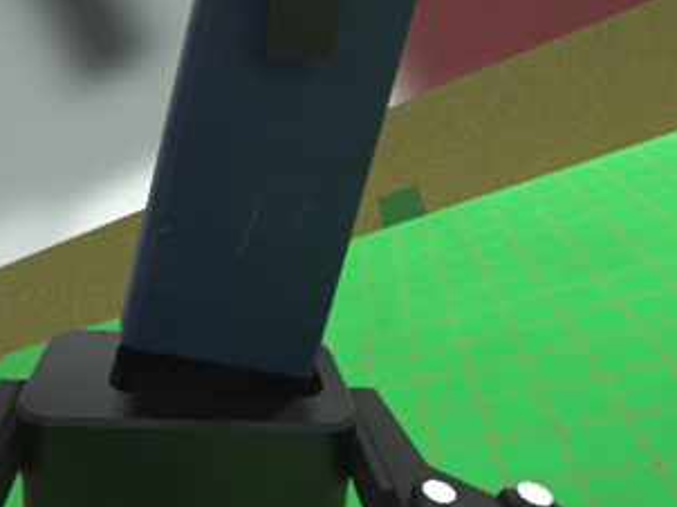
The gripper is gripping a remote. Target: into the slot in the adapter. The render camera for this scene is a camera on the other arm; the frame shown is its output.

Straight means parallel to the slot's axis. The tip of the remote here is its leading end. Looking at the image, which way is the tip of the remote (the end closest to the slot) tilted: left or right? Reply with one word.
left

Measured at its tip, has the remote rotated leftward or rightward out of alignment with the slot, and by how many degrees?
Leftward, 12°

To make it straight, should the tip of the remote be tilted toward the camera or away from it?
The tip should be tilted 9° away from the camera.

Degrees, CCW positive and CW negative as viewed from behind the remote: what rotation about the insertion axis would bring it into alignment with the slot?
-7°

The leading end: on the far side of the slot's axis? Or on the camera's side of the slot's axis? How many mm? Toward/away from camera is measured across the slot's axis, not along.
2 mm to the camera's side

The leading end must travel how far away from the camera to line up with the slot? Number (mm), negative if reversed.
2

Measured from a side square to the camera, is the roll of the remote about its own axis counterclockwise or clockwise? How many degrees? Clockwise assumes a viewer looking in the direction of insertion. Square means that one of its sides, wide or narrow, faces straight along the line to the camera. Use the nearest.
15 degrees counterclockwise

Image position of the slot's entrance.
(215, 365)

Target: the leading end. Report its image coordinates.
(213, 347)

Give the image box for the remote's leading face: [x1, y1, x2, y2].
[122, 317, 310, 380]

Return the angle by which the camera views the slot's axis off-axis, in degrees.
59

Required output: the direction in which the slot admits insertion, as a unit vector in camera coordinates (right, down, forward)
[-0.03, 0.96, 0.28]

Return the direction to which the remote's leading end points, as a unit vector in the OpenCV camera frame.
[-0.23, 0.96, 0.13]

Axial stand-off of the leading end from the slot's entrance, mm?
5 mm

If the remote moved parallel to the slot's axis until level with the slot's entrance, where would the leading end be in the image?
(212, 370)

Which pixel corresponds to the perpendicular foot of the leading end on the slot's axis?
(216, 342)

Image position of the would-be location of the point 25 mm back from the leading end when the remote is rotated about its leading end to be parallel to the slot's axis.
(217, 229)

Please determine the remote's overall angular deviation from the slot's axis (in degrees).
15
